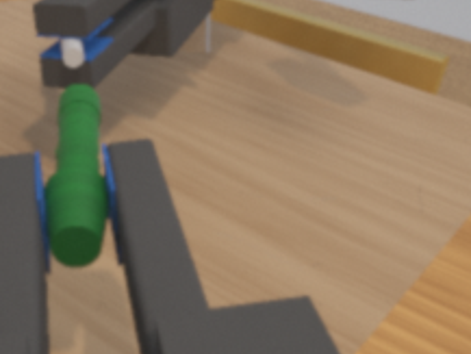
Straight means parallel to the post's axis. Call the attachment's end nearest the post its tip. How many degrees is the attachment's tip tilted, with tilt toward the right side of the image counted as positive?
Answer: 4°

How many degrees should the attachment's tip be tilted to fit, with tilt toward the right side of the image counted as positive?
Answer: -4°

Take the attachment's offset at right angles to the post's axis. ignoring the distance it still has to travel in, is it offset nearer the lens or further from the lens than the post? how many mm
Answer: further from the lens, 3.1 mm

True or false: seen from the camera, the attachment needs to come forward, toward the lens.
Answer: True
